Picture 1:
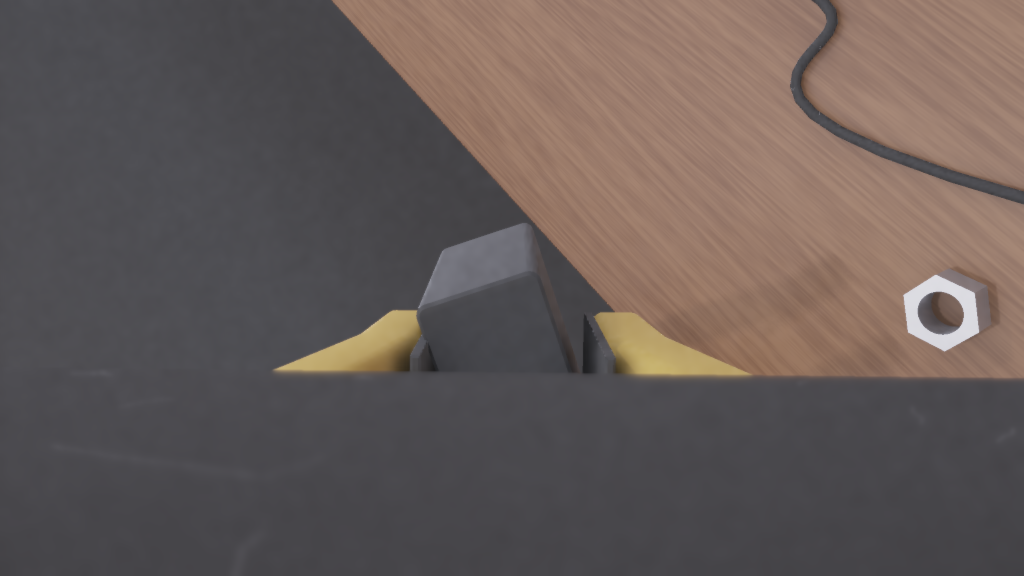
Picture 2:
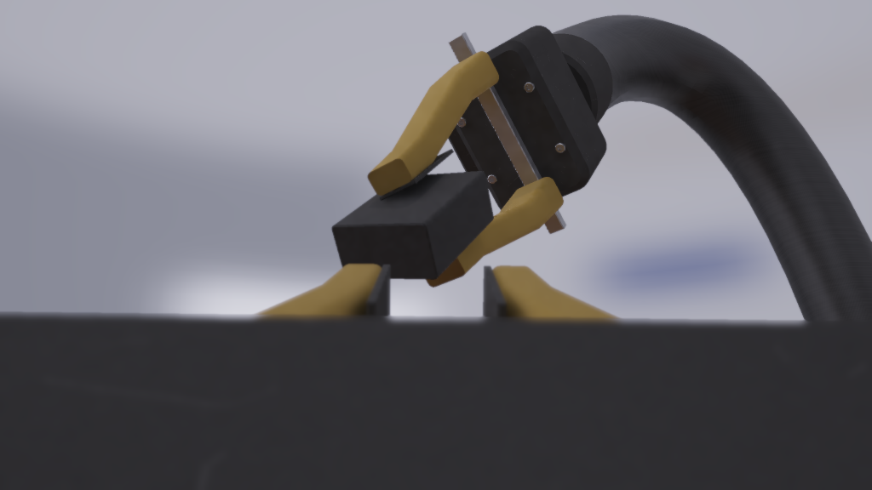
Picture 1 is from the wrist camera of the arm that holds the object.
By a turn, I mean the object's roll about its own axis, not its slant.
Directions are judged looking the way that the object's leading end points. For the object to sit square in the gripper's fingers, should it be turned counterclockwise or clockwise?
clockwise
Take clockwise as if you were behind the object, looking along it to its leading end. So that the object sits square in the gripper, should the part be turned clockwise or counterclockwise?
clockwise
